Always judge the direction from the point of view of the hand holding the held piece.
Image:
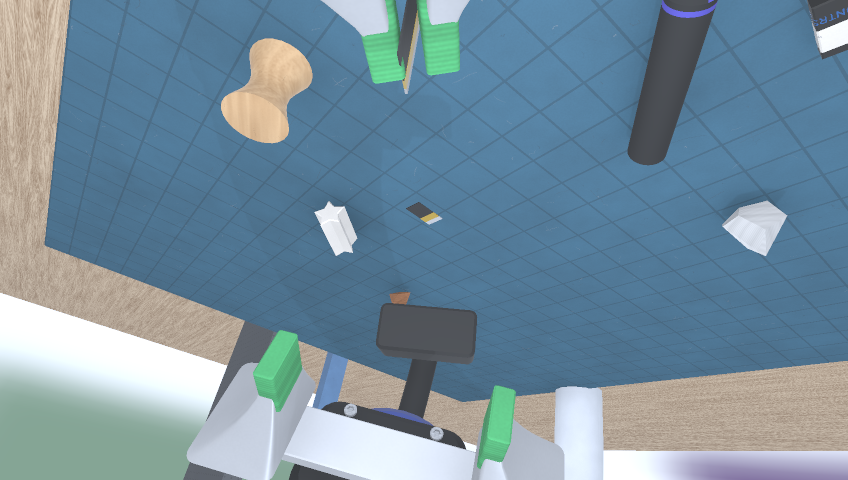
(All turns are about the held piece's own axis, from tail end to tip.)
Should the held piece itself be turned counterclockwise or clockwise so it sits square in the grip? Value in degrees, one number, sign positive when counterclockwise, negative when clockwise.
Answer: 19

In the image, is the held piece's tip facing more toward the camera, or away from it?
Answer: away
